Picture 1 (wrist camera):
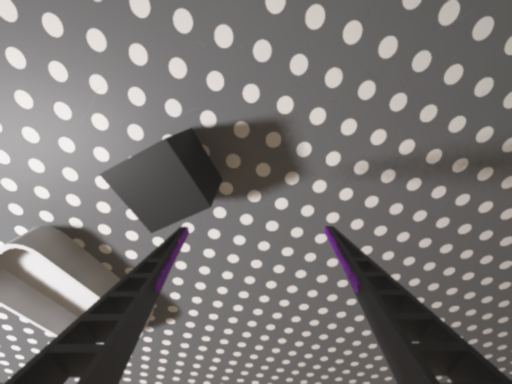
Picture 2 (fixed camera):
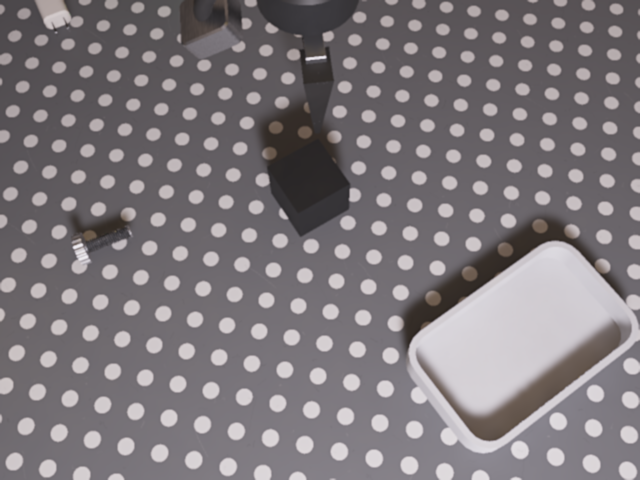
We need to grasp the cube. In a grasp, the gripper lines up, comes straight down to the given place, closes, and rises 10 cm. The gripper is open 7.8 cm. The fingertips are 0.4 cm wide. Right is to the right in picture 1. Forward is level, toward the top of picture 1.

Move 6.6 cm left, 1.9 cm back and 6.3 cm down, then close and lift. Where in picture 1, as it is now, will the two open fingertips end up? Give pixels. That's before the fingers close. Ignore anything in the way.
(141, 204) and (226, 204)

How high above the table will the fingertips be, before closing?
1.8 cm

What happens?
It slips out as the fingers close.

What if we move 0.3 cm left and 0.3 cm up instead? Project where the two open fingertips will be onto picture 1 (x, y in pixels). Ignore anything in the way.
(182, 232) and (321, 232)

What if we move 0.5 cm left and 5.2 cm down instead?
(202, 191) and (298, 190)

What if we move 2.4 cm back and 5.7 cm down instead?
(212, 212) and (299, 212)

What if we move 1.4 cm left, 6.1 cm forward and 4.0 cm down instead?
(171, 110) and (296, 110)

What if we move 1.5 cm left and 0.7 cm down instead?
(168, 222) and (296, 222)

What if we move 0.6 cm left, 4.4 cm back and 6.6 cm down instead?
(210, 225) and (290, 225)

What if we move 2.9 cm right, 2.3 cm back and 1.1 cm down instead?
(241, 247) and (356, 247)

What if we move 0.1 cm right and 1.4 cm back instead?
(194, 248) and (323, 248)
